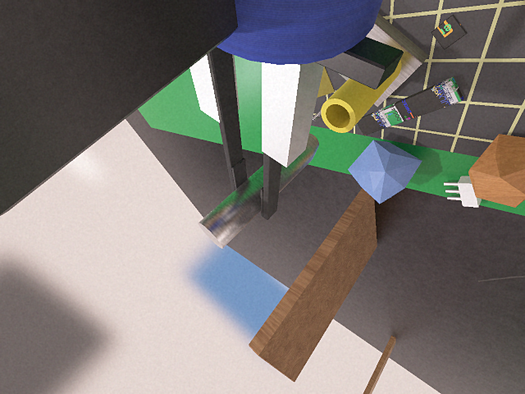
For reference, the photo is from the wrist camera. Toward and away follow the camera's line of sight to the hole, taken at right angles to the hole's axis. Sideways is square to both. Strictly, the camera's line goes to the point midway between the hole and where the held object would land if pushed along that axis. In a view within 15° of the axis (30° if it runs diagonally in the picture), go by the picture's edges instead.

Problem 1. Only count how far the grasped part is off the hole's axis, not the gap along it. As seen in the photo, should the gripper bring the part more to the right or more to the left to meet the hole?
It should bring it more to the right.
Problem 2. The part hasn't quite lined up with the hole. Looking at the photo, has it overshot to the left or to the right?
It has overshot to the left.
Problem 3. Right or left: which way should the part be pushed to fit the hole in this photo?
It should be pushed to the right.
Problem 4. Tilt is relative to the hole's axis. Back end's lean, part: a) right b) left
b
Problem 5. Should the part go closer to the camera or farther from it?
Closer
